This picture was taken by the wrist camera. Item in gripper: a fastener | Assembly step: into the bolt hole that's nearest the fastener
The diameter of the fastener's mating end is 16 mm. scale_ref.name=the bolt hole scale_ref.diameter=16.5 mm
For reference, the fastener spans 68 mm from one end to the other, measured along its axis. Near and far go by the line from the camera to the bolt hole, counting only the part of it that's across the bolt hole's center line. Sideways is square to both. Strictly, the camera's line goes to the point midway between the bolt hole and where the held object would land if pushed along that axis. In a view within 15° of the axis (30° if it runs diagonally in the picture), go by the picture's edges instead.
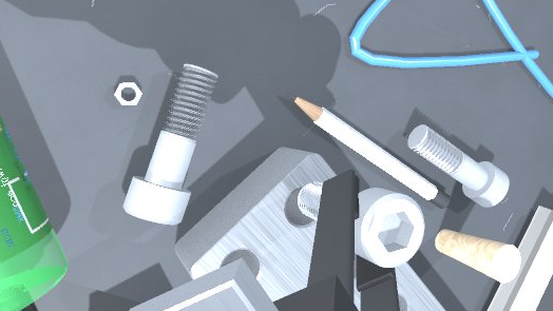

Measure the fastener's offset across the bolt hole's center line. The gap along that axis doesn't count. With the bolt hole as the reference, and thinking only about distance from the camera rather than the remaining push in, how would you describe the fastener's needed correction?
Closer to the camera
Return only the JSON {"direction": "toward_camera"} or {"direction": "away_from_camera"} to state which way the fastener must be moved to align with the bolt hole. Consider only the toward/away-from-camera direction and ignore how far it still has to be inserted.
{"direction": "toward_camera"}
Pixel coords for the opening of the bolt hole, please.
[303, 207]
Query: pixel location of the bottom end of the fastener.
[313, 198]
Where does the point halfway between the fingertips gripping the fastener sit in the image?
[357, 211]
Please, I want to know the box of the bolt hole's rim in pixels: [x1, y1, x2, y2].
[286, 188, 321, 225]
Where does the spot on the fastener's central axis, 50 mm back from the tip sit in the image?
[369, 221]
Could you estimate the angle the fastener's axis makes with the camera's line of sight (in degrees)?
25°
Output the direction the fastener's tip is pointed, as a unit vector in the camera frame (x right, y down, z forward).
[-0.47, -0.08, 0.88]
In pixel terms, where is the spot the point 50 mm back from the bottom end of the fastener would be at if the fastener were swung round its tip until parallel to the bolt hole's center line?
[369, 221]
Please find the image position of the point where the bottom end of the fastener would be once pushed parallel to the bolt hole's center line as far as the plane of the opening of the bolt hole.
[313, 198]
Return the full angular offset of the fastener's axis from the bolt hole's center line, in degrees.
0°
